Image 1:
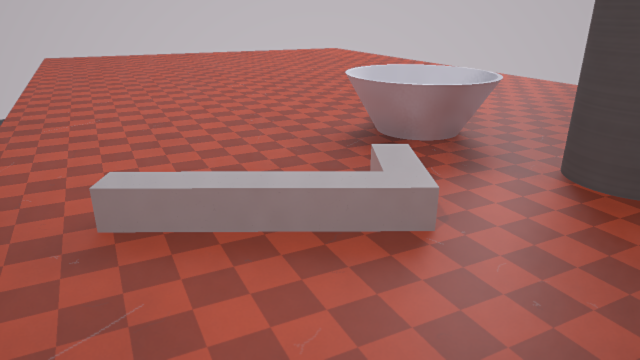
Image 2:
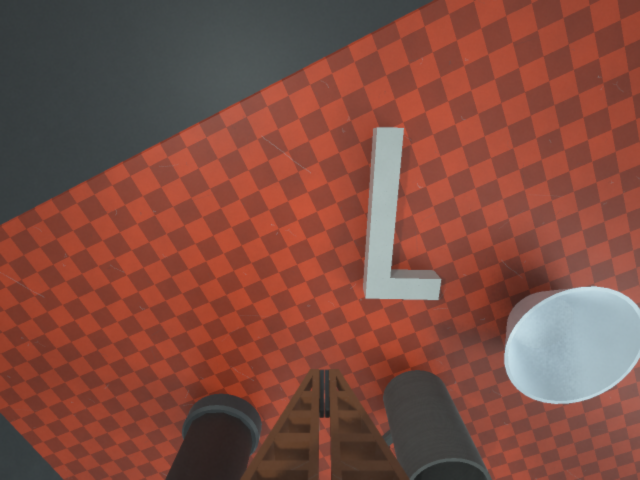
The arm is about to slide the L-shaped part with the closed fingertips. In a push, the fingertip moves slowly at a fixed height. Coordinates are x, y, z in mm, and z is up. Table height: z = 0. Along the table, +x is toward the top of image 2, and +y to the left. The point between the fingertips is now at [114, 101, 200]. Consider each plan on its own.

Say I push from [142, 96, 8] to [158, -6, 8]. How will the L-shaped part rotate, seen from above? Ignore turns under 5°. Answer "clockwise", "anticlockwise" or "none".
clockwise

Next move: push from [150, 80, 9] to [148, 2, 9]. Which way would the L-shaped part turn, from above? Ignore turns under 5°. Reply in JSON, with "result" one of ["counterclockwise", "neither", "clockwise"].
{"result": "clockwise"}

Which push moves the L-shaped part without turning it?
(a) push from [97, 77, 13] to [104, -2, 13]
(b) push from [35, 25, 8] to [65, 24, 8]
(b)

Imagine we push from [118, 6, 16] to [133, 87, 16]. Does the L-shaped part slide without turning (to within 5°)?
No.

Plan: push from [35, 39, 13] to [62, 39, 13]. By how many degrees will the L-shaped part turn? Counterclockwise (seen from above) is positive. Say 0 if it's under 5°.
0

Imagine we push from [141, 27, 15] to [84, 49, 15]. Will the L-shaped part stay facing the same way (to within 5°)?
Yes
